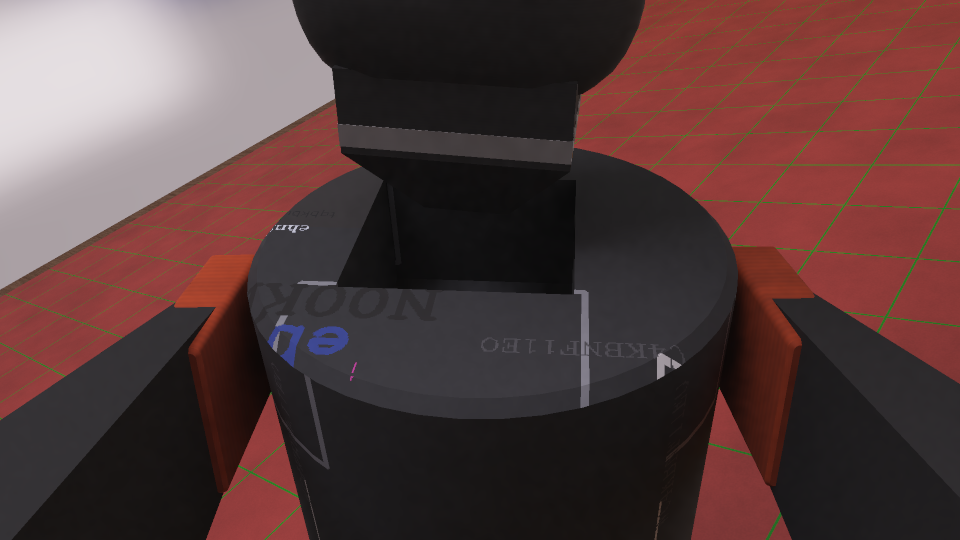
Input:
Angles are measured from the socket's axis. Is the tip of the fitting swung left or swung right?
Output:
It's swung left.
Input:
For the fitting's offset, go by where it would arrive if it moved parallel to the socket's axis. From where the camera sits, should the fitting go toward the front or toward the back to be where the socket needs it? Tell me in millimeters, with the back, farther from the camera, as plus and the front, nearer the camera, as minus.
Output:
-6 mm
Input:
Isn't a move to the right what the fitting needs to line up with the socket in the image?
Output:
No
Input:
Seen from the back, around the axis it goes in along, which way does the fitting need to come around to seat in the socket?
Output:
Counterclockwise
